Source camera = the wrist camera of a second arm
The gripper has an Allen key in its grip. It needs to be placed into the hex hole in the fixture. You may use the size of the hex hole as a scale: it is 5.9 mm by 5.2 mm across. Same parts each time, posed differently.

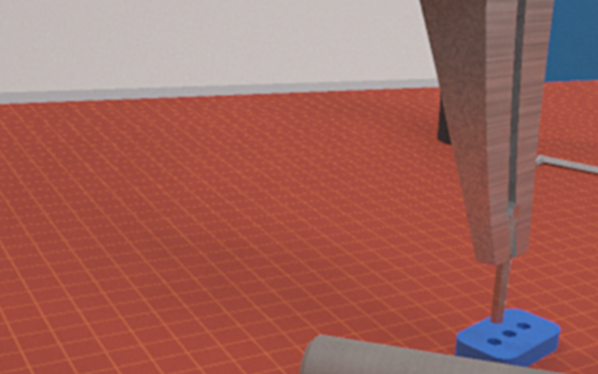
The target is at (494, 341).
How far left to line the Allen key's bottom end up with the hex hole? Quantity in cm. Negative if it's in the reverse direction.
0.0
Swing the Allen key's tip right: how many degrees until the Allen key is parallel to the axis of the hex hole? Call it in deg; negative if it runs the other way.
0.0
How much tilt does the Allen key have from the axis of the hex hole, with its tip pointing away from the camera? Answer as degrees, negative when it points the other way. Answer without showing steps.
0.0
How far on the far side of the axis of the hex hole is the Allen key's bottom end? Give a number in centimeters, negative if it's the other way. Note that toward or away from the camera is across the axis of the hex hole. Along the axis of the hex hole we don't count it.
0.0

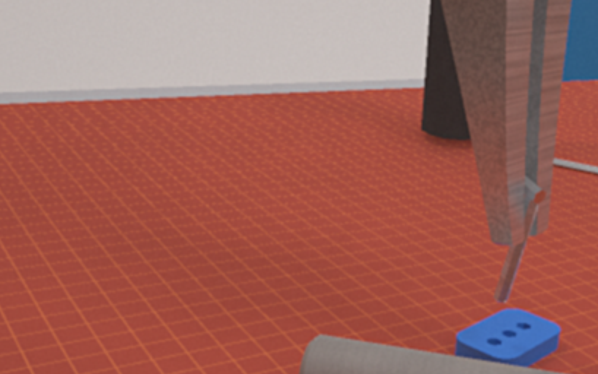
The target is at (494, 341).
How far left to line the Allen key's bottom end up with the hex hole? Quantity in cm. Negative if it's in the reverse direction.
0.0
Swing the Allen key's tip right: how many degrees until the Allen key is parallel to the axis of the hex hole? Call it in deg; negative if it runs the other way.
+9.5
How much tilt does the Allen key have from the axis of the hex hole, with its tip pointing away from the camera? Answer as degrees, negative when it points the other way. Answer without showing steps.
+6.9

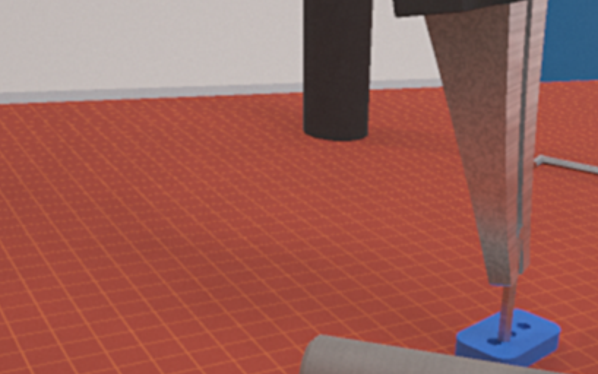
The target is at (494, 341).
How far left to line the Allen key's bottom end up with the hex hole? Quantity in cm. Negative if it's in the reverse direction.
+0.3
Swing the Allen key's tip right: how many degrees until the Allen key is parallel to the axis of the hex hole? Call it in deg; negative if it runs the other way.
-0.5
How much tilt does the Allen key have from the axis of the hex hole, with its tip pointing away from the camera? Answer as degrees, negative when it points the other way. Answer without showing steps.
-0.8
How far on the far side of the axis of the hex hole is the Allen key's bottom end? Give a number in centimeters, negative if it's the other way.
+0.2

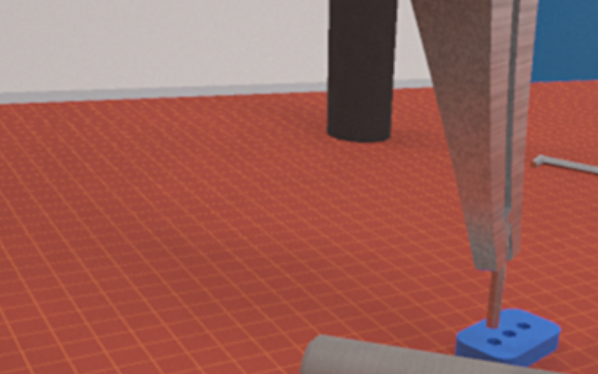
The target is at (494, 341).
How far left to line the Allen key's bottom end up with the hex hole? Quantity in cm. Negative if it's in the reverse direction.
-0.1
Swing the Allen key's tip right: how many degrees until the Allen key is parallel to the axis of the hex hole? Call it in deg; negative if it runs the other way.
-0.3
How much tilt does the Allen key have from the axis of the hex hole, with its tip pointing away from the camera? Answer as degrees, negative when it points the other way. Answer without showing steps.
+0.1
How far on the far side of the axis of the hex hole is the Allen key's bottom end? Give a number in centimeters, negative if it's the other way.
-0.2

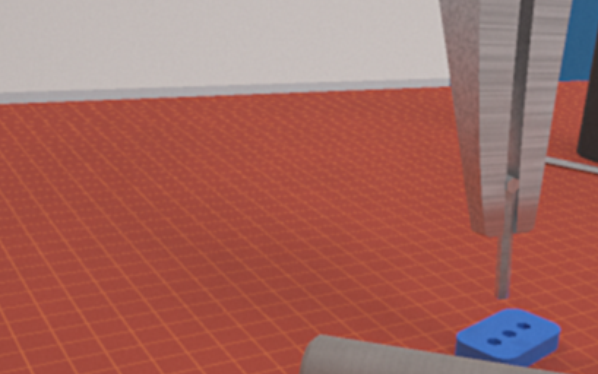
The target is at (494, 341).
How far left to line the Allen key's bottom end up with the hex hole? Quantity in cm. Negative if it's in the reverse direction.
+0.1
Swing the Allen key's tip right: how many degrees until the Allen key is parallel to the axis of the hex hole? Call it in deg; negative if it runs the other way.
-3.1
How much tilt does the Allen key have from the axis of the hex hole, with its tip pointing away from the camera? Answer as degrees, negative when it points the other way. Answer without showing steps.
+1.2
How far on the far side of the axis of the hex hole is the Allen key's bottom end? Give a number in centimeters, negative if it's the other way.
+0.4

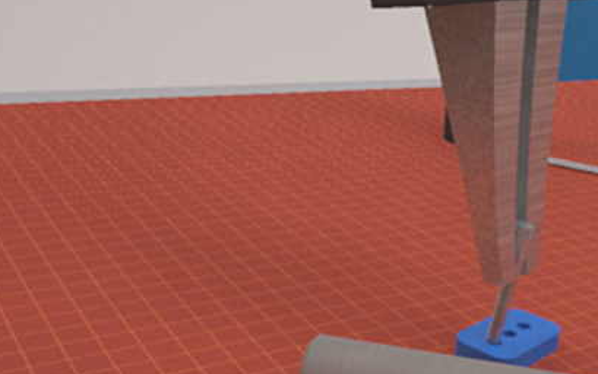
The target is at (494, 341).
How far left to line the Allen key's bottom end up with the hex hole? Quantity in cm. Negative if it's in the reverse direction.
-0.1
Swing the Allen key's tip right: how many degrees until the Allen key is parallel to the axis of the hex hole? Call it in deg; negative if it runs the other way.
+8.9
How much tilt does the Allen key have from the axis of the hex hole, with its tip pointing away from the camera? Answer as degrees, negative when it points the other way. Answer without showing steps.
-8.0
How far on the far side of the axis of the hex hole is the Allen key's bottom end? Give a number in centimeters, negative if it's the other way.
-0.1

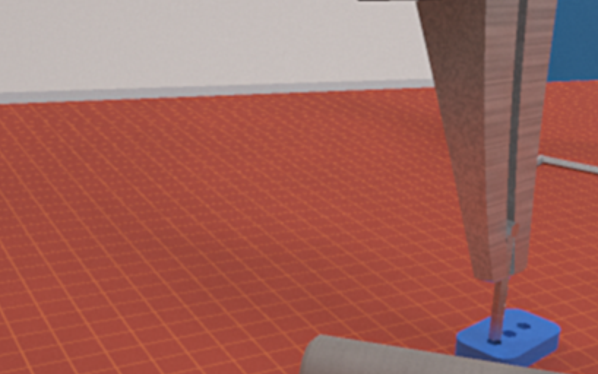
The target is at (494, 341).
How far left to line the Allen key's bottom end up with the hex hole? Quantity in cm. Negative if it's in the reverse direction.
0.0
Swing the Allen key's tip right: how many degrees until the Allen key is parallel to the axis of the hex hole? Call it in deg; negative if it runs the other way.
+0.3
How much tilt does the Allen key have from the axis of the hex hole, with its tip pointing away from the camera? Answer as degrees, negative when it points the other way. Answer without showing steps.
0.0
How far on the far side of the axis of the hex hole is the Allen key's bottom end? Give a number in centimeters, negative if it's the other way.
0.0

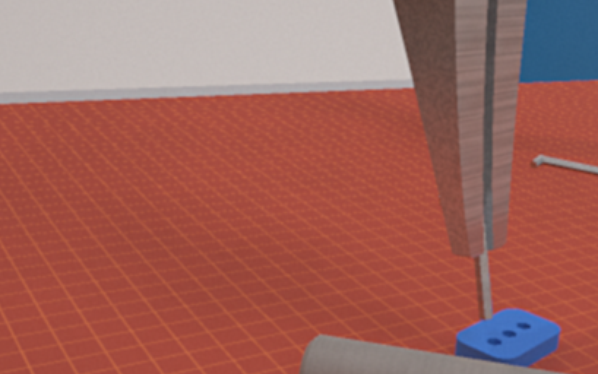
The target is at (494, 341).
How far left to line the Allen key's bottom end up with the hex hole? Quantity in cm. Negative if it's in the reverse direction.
-0.4
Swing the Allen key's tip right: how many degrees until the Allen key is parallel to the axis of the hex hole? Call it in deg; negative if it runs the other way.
-11.0
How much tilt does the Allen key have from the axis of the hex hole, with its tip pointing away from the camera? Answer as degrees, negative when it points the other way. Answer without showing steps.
-10.5
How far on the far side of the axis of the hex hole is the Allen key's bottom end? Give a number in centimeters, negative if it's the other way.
-0.1
